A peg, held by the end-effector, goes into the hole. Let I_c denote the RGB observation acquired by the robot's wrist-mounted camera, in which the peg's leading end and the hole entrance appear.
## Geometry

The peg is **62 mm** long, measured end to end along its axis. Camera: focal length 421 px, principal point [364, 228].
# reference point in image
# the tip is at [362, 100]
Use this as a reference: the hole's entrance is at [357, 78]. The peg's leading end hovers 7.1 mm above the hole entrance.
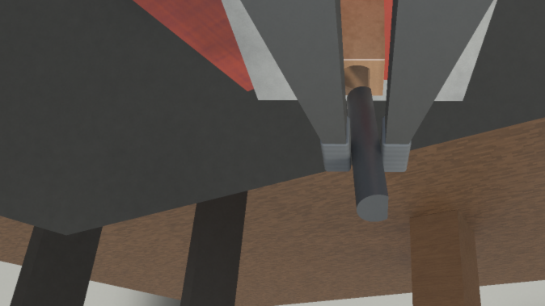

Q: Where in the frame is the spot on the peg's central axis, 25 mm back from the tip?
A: [366, 137]

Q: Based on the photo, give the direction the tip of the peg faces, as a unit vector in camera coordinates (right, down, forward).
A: [-0.08, -0.77, 0.63]

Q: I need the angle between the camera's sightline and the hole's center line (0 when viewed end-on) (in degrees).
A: 50

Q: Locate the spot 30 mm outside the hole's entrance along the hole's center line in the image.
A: [356, 140]

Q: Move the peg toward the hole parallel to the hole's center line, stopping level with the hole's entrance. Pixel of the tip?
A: [362, 86]

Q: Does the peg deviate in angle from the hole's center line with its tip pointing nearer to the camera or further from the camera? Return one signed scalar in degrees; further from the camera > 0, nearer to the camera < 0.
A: +19

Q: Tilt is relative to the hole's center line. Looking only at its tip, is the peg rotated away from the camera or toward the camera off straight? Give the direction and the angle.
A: Away from the camera, 19°

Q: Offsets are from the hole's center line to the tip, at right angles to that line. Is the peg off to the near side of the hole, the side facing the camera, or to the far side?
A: far

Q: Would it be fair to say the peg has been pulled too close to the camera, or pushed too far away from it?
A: pushed

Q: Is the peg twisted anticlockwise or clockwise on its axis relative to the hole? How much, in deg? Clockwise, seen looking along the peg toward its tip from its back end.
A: 0°

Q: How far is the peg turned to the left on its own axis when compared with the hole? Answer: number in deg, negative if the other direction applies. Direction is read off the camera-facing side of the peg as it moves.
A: 0

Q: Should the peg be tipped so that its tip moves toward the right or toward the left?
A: Its tip should move toward the right.

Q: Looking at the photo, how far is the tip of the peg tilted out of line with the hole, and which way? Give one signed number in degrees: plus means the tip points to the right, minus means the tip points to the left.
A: -5°

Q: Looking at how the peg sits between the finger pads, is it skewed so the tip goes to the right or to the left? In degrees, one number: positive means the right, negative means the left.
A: -5
